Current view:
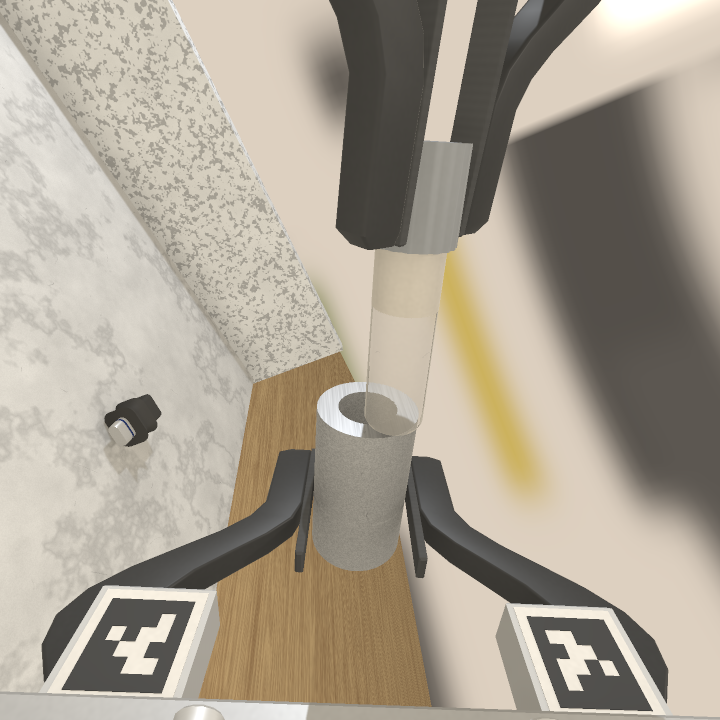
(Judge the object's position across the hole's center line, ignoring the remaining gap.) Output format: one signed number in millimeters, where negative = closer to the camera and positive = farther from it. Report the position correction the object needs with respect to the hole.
5
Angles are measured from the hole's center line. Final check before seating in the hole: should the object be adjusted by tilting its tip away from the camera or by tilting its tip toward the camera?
It should be adjusted by tilting its tip 2° toward the camera.
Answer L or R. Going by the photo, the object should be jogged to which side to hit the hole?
L
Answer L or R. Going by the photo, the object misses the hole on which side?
R
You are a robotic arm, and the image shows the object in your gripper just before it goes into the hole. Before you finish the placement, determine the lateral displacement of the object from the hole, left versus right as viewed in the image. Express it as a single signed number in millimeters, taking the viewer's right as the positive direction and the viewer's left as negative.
+5 mm
